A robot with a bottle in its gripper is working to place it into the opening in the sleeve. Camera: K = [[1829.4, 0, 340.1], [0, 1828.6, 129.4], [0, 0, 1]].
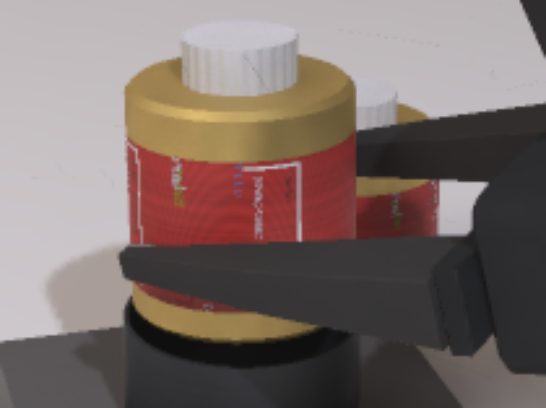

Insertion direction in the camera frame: [-0.02, 0.93, 0.36]
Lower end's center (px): [244, 300]
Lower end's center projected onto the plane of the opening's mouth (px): [244, 310]

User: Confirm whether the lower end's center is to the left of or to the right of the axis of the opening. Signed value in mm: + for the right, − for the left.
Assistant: 0.4

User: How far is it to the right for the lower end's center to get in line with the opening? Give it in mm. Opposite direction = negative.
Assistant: -0.4
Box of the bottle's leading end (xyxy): [141, 261, 347, 343]
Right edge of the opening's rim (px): [356, 311]
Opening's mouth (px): [243, 311]
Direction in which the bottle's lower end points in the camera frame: [0.00, 0.95, 0.31]
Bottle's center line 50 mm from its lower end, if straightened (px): [245, 127]
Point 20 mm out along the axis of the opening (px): [243, 244]

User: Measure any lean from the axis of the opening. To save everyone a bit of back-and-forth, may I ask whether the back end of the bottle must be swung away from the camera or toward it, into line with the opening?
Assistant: Toward

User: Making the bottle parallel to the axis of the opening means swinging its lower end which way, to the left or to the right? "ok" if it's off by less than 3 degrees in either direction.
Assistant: ok
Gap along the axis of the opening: 3.1 mm
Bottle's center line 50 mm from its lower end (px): [240, 124]
